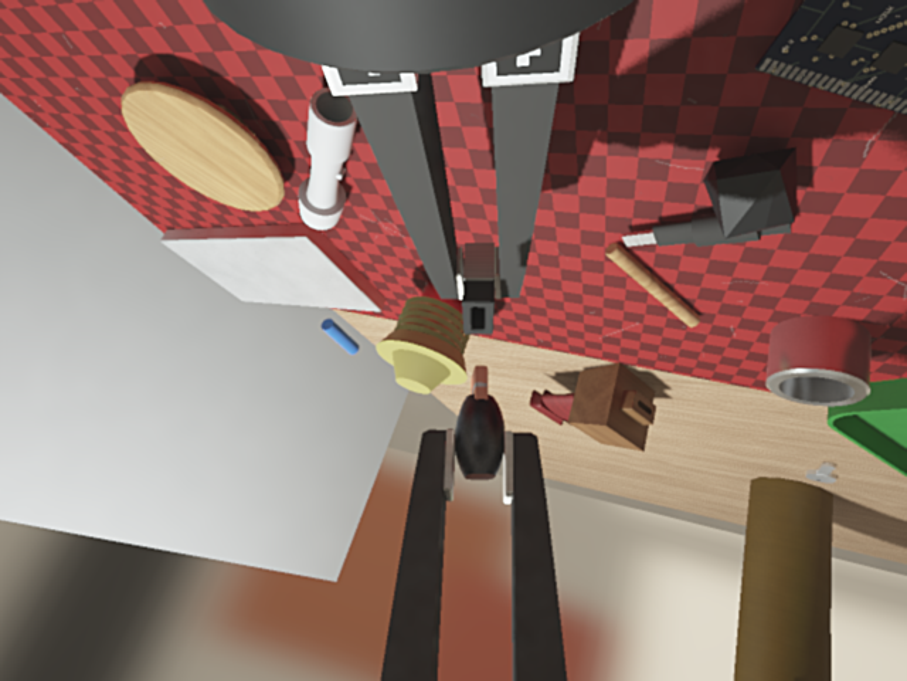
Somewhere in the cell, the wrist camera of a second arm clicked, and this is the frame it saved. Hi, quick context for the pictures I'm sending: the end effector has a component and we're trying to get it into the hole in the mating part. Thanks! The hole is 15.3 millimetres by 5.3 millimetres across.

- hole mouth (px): [478, 319]
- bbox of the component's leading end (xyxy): [470, 365, 487, 380]
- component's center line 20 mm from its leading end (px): [479, 435]
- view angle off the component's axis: 70°
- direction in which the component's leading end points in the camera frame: [0.01, -0.91, 0.41]
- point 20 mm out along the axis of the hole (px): [477, 367]
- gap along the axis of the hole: 28 mm
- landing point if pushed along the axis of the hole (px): [480, 301]
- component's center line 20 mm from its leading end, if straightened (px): [477, 432]
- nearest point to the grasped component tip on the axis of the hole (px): [476, 388]
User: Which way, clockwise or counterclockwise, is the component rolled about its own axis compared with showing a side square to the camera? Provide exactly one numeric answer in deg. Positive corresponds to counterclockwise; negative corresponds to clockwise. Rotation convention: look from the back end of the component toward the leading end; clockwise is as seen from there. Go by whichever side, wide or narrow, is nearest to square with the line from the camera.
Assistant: -7
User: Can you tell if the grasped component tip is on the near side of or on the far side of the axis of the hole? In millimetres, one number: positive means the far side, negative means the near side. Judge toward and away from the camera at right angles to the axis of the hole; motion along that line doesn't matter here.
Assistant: -12
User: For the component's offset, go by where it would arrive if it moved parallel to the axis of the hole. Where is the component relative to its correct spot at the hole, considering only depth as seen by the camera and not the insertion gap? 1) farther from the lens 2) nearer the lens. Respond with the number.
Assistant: 2
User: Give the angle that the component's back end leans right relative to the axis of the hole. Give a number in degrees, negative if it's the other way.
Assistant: 2
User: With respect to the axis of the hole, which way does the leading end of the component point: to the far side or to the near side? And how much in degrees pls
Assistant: 7° to the near side
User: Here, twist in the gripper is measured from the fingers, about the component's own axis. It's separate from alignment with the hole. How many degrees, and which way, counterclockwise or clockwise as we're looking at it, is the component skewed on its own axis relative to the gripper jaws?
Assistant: 7 degrees clockwise
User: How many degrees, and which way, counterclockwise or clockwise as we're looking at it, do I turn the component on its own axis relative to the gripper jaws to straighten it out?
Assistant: 7 degrees counterclockwise
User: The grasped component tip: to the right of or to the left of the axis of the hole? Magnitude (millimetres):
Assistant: 1 mm right
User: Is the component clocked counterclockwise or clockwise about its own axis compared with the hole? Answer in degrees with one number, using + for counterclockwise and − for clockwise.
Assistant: -7
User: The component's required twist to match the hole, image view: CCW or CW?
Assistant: CCW
